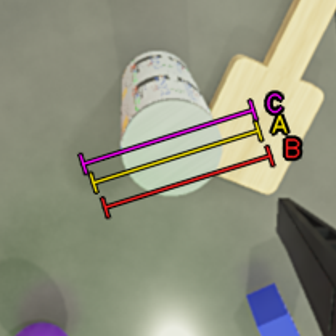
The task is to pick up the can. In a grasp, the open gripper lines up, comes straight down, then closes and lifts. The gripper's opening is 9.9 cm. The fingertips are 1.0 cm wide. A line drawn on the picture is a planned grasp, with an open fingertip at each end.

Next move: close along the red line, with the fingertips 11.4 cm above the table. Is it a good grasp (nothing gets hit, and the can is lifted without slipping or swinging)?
No.
